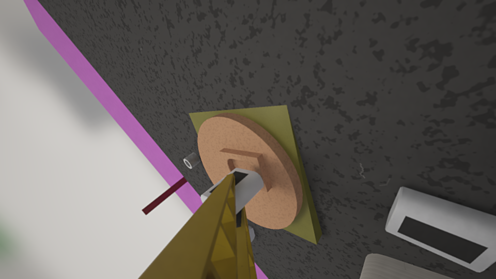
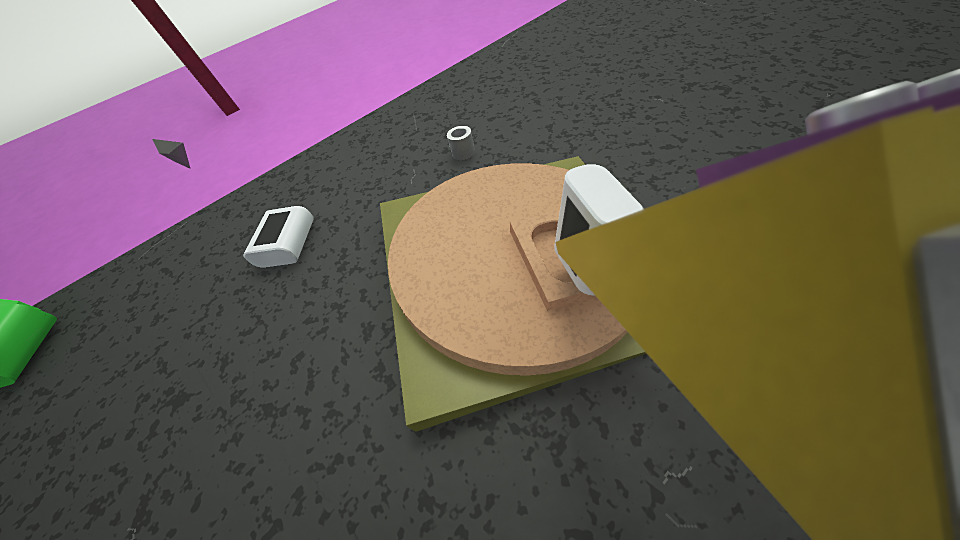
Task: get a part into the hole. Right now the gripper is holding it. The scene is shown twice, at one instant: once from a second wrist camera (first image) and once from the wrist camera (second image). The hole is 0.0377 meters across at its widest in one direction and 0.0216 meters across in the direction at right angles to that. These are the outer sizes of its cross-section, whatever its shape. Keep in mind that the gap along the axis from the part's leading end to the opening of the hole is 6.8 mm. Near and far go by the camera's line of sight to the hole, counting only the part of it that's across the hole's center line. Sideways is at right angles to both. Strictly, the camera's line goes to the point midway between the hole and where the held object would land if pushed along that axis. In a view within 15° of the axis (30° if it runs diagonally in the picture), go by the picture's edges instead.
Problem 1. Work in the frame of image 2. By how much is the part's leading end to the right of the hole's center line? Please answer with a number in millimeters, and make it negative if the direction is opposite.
10.2
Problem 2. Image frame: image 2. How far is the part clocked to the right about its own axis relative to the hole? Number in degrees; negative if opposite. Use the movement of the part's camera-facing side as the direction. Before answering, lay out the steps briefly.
Across its leading end, its midline runs from [567, 269] to [598, 259]
Matched to the hole, that would run from [566, 269] to [598, 260]
So it's rolled about 2° to the right
So: 2
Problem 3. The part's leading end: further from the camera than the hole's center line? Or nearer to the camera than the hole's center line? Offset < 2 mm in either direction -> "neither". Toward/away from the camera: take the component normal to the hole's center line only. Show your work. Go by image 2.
Image 2: leading end at [582, 264], hole at [562, 248]
Image 1: leading end at [248, 177], hole at [241, 170]
Let g be the gap along the axis, d the offset away from image 2's camera, and s the offset to the right in image 2
s ≈ 10.2 mm
In image 2 it looks -5.3 mm out along the axis: 0.67 g + 0.74 d - 0.04 s = -5.3
In image 1 it looks 8.1 mm across the axis (down is positive): -0.93 d - 0.36 s = 8.1
Solving: g = 6.7 mm, d = -12.7 mm
So: Nearer
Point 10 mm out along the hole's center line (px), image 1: [233, 176]
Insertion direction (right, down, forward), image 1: [0.65, -0.45, 0.61]
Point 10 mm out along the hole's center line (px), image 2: [564, 233]
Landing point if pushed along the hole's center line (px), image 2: [580, 274]
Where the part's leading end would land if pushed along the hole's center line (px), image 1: [254, 172]
